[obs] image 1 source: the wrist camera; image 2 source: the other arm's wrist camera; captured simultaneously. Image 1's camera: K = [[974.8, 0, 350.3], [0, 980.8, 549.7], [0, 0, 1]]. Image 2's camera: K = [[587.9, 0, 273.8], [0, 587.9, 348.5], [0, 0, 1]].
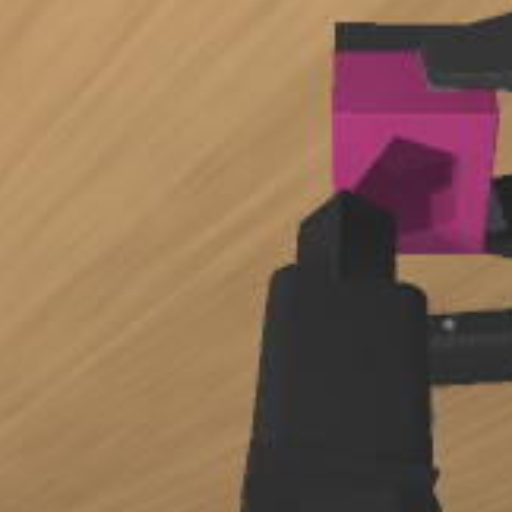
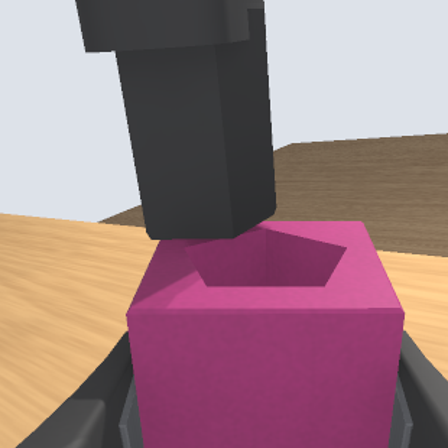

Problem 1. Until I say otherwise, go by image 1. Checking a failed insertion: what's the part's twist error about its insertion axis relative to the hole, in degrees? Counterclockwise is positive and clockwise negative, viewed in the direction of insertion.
-11°
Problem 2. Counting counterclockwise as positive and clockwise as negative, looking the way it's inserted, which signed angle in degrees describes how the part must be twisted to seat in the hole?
11°
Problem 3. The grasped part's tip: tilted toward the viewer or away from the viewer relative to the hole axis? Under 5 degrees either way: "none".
none
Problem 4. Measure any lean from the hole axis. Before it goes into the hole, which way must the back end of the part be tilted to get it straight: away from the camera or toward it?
The back end must be tilted 4° toward the camera.
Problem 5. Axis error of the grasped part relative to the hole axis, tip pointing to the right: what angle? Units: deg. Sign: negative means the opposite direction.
1
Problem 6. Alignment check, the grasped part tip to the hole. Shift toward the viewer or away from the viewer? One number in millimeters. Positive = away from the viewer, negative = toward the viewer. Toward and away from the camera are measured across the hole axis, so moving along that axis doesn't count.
-7.4
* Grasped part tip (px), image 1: x=349, y=230
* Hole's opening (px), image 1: x=411, y=189
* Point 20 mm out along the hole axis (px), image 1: x=415, y=256
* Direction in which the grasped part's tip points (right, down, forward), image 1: [0.03, -0.82, 0.57]
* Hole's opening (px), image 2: x=265, y=257
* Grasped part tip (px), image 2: x=207, y=221
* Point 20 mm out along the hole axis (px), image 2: x=265, y=70
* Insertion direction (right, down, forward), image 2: [0.00, 0.87, 0.50]
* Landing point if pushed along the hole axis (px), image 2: x=207, y=227
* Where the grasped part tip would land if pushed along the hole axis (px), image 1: x=349, y=227
